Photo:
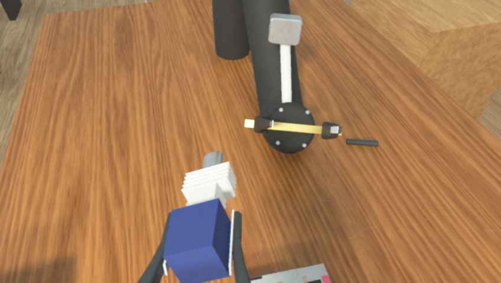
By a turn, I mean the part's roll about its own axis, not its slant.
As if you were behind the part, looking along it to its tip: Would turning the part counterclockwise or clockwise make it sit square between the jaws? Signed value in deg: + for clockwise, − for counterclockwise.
+19
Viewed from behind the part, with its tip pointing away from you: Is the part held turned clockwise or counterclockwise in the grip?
counterclockwise
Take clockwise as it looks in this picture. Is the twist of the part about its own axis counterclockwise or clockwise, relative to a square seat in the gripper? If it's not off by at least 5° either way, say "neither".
counterclockwise
